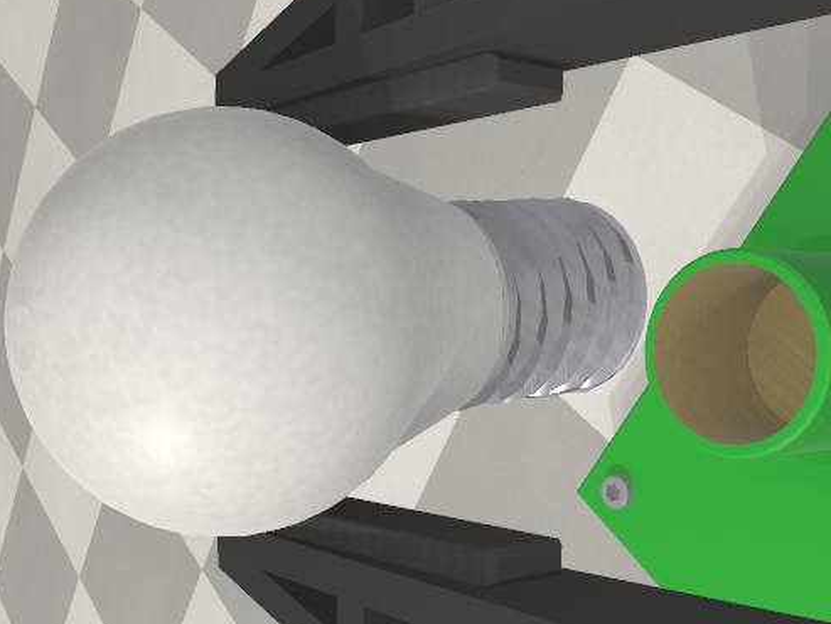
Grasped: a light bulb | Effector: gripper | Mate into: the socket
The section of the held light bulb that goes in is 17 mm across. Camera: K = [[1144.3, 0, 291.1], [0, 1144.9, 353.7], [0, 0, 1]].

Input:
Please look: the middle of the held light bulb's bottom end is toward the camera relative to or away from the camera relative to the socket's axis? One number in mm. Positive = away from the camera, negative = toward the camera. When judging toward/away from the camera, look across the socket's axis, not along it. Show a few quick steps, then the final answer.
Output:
Leading end at (572, 295), socket at (729, 353)
Gap along the axis ≈ 23.6 mm
Pushed straight in, it lands at (735, 298)
Its miss has a component of 5.9 px toward the camera
Scale that way ≈ 9.01 px/mm
Offset = 5.9 / 9.01 = 0.7 mm
So: -0.7

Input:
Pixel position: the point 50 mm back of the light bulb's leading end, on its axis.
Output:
(22, 338)

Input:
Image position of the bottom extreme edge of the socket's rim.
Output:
(729, 445)

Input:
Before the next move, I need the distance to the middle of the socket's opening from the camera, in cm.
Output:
12.1 cm
